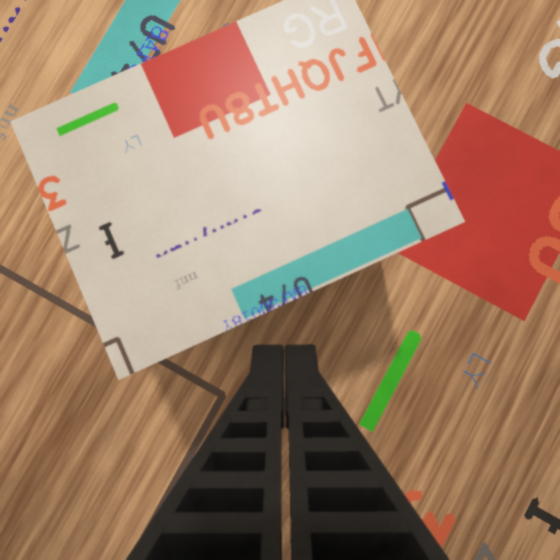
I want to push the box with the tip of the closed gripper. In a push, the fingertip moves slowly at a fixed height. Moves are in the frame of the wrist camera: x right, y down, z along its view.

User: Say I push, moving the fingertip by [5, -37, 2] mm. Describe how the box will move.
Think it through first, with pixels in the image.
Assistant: The push goes from [284, 353] to [299, 227].
In the image, it goes mostly up.
The center of mass is at [248, 209]. Projected to the push's height, it's at [240, 186].
The push's line passes right of the center of mass.
Pushing up, right of the center of mass, turns it counterclockwise.
Answer: It slides, and turns counterclockwise by about 10° (seen from above).
